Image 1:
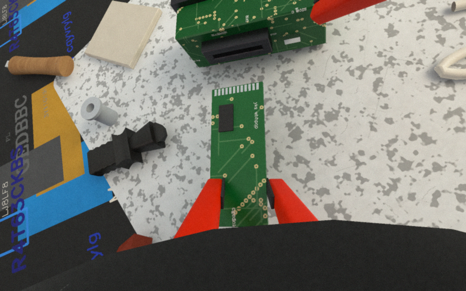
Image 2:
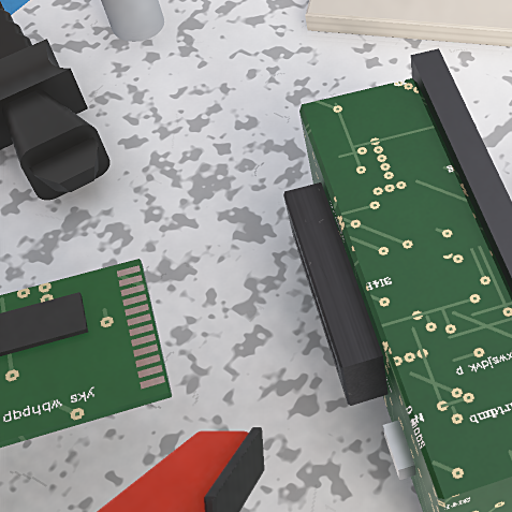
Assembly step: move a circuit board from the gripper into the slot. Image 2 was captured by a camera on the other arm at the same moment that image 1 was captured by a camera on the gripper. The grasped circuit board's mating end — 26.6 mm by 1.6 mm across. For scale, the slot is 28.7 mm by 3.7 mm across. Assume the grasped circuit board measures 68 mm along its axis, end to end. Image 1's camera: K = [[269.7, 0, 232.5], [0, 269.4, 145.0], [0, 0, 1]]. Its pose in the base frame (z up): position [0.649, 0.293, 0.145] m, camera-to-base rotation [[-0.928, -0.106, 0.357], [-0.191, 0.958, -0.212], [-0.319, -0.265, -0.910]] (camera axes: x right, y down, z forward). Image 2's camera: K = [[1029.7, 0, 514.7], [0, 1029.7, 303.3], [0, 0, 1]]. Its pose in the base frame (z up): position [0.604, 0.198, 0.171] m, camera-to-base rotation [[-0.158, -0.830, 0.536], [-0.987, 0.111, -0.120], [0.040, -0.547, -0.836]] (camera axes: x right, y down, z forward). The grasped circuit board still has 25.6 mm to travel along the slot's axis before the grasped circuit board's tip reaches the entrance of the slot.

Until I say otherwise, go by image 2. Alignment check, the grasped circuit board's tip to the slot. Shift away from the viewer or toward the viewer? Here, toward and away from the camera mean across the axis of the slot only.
away

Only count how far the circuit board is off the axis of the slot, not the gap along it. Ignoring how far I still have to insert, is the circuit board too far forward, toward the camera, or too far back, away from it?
It's too far forward.

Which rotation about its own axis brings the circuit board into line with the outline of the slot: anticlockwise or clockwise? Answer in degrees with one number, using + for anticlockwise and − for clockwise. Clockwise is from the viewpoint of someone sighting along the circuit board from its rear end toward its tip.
0

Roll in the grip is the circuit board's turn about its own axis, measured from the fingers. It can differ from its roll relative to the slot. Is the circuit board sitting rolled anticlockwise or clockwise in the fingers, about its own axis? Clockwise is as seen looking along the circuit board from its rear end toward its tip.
anticlockwise
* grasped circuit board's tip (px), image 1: (237, 86)
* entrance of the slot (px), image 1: (237, 52)
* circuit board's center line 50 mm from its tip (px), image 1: (237, 185)
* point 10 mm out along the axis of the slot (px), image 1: (237, 68)
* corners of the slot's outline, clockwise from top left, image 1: (212, 55), (261, 45), (262, 49), (214, 59)
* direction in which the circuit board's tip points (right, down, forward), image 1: [0.00, -0.96, 0.28]
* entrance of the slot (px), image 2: (314, 296)
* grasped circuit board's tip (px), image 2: (155, 325)
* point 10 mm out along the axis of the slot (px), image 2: (257, 313)
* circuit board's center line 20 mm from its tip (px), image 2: (25, 361)
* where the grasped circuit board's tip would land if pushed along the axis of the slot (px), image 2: (312, 281)
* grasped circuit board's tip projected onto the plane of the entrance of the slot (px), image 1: (236, 42)
